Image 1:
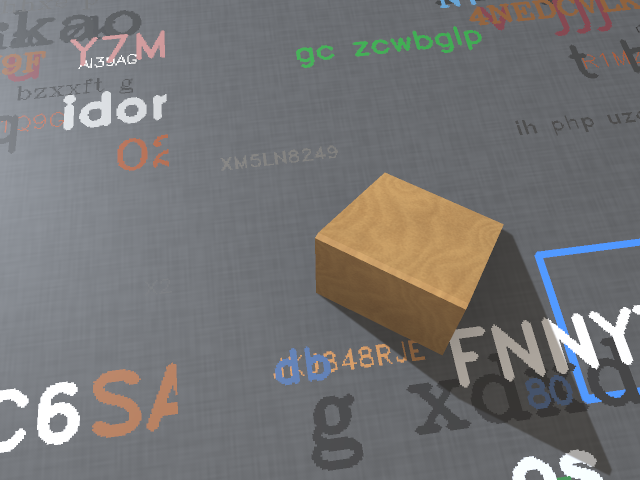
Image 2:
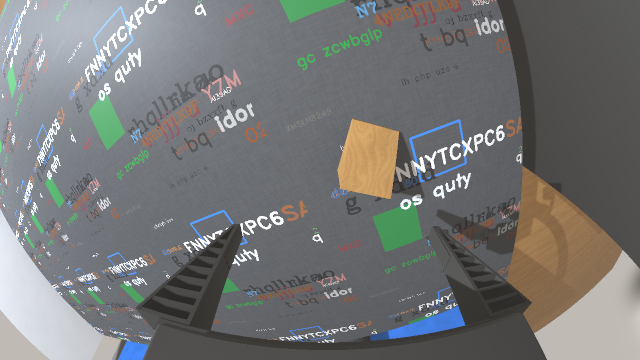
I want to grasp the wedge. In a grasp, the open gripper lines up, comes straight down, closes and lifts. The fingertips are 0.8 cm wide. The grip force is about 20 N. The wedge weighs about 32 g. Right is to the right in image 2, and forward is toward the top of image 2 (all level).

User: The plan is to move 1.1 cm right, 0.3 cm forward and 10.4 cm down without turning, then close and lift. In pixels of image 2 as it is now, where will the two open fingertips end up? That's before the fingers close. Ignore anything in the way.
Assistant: (289, 151) and (397, 154)

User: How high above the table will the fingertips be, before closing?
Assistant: 2.3 cm

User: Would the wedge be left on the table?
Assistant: Yes

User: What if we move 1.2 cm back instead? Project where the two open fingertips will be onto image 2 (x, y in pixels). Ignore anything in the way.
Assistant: (246, 248) and (424, 249)

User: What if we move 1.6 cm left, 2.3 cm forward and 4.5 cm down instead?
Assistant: (233, 154) and (386, 157)
